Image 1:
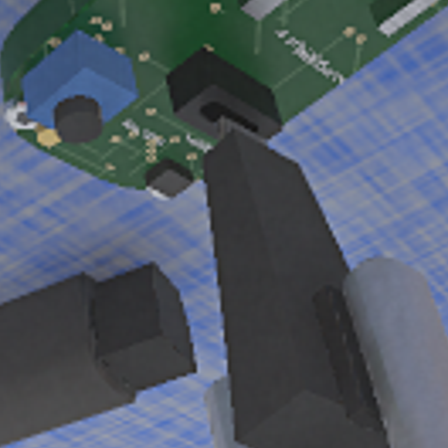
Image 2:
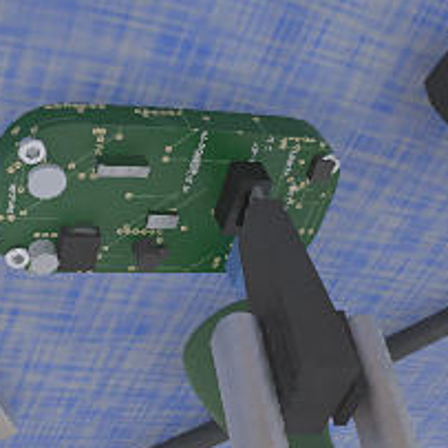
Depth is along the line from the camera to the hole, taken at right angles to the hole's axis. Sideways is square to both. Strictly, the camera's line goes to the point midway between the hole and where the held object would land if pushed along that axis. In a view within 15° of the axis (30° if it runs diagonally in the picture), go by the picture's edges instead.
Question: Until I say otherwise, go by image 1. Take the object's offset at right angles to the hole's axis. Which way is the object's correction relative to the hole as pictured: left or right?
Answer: Left

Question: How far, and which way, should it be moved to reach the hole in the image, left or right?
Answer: 1.0 mm left

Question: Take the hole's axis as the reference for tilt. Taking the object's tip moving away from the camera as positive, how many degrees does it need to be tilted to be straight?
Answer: -7°

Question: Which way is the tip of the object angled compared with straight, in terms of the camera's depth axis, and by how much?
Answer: Away from the camera, 7°

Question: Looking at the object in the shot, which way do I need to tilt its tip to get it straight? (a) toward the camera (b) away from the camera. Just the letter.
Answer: a

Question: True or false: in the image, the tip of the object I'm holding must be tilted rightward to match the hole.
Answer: True

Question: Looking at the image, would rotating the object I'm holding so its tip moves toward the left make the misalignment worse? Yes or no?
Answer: Yes

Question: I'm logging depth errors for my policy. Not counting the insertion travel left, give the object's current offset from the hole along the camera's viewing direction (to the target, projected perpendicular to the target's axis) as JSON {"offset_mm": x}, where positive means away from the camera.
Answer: {"offset_mm": 1.9}

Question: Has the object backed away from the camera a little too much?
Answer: Yes

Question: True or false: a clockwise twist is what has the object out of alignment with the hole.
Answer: False

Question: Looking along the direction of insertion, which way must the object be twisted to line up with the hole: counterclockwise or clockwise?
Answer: clockwise
